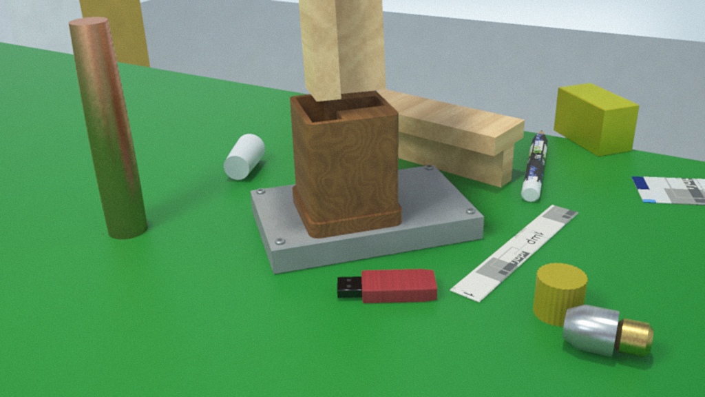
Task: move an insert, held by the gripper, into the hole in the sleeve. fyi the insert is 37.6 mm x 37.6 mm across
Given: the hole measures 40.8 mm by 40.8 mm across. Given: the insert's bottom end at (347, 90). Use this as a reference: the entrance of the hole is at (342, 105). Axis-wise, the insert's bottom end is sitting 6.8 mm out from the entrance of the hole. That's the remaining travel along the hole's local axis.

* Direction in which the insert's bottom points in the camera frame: [0.06, 0.94, 0.35]
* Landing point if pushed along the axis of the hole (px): (347, 103)
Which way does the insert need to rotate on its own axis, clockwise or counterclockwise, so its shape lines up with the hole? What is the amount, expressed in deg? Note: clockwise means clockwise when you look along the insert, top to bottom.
Counterclockwise, 3.7 degrees
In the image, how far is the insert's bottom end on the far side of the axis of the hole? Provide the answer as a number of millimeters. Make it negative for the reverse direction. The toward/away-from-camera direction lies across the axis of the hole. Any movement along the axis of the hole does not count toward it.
2.7
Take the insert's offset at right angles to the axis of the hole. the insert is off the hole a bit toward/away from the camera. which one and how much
away, 2.7 mm
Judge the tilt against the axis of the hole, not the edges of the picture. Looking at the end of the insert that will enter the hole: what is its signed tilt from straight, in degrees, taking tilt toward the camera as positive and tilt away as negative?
6.2°
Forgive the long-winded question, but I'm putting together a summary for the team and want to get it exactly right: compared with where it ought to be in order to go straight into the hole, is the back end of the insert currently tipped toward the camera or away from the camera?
Away
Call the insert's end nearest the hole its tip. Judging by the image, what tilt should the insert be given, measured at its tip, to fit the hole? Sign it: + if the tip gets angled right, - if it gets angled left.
-1.6°
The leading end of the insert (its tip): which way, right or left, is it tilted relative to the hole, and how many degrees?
Right, 1.6°
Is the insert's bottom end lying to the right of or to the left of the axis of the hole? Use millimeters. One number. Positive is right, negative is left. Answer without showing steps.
2.7
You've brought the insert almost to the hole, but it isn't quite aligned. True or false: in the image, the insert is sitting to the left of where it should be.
False
